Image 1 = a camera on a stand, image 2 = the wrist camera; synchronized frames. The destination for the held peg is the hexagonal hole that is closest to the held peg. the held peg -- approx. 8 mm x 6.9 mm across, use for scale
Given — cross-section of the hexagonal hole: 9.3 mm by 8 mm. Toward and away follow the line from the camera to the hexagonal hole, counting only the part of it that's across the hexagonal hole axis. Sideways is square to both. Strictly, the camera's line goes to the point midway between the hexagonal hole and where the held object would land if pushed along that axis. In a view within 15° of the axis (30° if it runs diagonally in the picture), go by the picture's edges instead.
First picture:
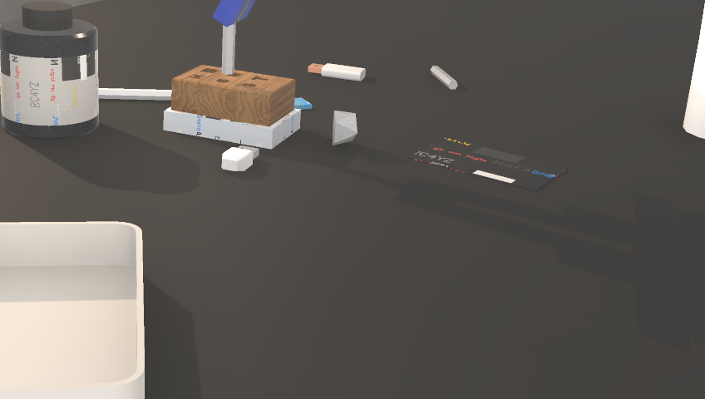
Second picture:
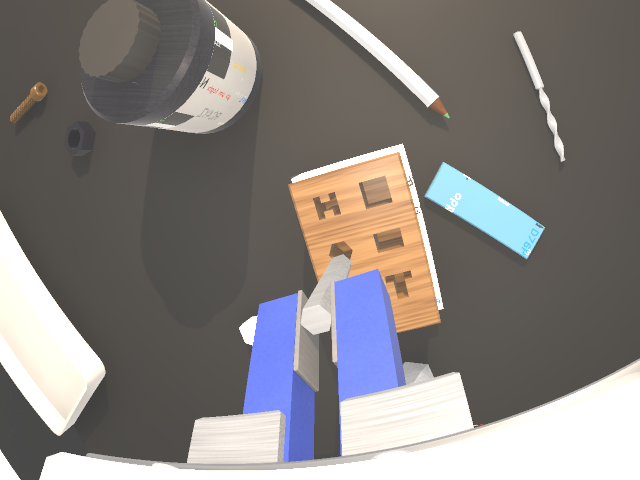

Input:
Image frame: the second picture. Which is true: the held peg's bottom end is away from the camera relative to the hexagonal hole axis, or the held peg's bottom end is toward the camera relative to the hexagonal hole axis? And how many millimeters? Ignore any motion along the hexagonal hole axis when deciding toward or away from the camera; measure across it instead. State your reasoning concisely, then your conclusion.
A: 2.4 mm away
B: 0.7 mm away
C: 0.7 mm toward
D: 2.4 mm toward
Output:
The second picture: leading end at (341, 264), hexagonal hole at (340, 252)
The first picture: leading end at (227, 73), hexagonal hole at (223, 80)
Let g be the gap along the axis, d the offset away from the second picture's camera, and s the offset to the right in the second picture
s ≈ 2.0 mm
In the second picture it looks 3.7 mm out along the axis: 0.27 g + 0.96 d - 0.03 s = 3.7
In the first picture it looks 5.0 mm out along the axis: 0.97 g - 0.24 d + 0.11 s = 5.0
Solving: g = 5.5 mm, d = 2.4 mm
=> A
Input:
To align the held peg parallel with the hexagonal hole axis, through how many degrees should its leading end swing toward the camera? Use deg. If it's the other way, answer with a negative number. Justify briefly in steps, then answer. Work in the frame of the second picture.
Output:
Leading end at (341, 264)
30 mm back along its center line: (327, 294)
If it were straight, that would be at (327, 294)
The difference has a component of 0.0 px away from the camera
At about 3.36 px/mm, that's 0.0 / 3.36 = 0.0 mm
Its back end leans asin(0.0 / 30) = 0° that way
=> 0
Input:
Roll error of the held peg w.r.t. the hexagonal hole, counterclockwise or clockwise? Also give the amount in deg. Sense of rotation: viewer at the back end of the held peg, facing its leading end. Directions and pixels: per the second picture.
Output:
Counterclockwise, 4°
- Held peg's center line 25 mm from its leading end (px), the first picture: (229, 33)
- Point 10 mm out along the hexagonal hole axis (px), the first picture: (223, 65)
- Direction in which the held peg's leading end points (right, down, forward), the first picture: [-0.08, 0.93, 0.36]
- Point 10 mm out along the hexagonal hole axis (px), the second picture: (337, 259)
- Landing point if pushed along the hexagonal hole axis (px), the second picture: (343, 260)
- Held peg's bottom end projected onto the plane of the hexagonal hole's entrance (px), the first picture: (227, 81)
